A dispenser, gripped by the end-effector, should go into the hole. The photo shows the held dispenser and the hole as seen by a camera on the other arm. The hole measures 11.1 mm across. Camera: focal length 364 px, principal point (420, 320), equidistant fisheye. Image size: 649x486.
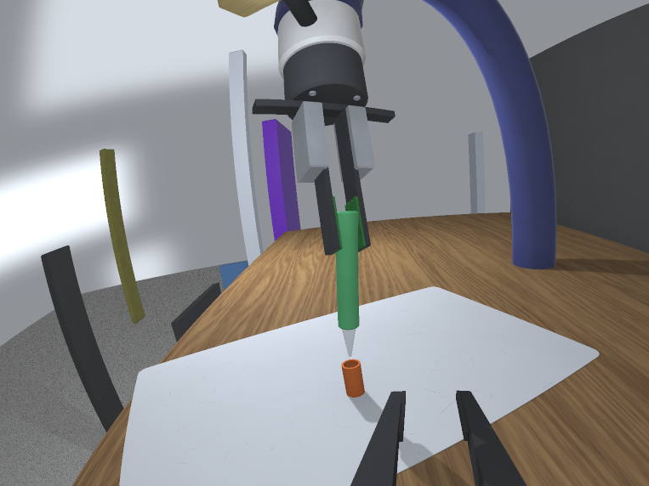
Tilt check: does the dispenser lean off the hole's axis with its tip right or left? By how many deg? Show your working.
Tip at (350, 356)
50 mm back along its center line: (347, 289)
If it were straight, that would be at (340, 290)
The difference has a component of 7.2 px right
At about 1.47 px/mm, that's 7.2 / 1.47 = 4.9 mm
Its top leans asin(4.9 / 50) = 6° that way, so its tip points left
So: left, 6°

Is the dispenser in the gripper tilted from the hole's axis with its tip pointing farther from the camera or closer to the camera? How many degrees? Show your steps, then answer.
If it were straight, the dispenser would be seen about 62° from end-on
It's seen about 65° from end-on
Its top leans 65 - 62 = 3° farther from the camera, so its tip points closer to the camera
So: closer, 3°
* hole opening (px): (350, 363)
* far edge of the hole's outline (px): (350, 360)
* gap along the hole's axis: 6.1 mm
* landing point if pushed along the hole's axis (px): (351, 363)
